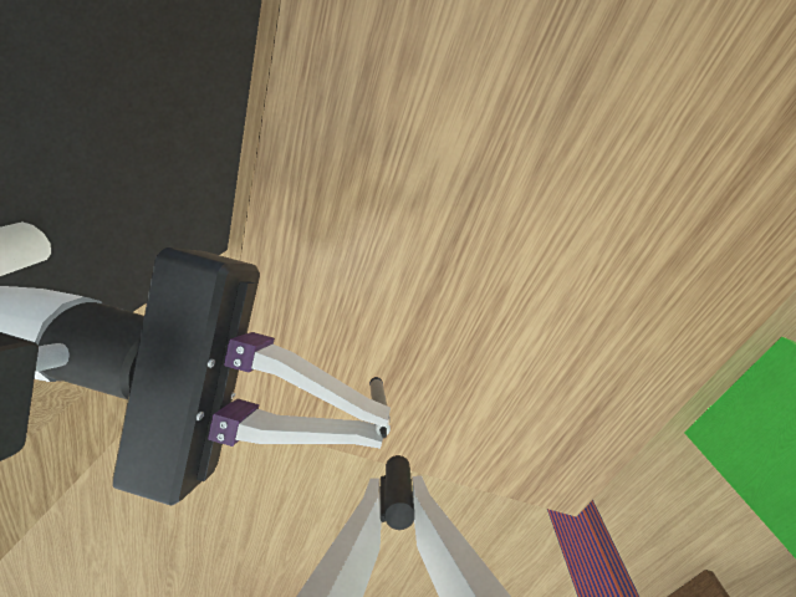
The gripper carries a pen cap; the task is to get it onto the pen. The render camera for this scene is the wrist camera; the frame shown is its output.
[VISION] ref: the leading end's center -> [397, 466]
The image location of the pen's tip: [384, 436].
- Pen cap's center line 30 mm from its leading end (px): [399, 508]
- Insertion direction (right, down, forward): [-0.11, -0.10, 0.99]
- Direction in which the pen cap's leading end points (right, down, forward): [-0.03, -0.14, 0.99]
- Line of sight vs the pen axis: 28 degrees
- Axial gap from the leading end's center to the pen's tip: 29.2 mm
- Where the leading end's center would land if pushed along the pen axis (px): [392, 438]
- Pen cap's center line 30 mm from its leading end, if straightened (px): [405, 506]
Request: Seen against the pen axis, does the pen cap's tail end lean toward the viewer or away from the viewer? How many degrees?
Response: Away, 1 degree
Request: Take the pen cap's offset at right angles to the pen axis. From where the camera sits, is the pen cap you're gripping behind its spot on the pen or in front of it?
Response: Behind
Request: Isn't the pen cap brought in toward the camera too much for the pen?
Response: No
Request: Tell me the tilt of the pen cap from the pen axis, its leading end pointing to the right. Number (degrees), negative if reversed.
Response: 5
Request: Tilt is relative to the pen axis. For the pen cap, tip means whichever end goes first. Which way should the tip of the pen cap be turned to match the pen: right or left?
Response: Left
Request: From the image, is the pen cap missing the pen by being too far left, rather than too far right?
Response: No
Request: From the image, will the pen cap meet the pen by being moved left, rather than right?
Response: Yes
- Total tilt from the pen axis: 5 degrees
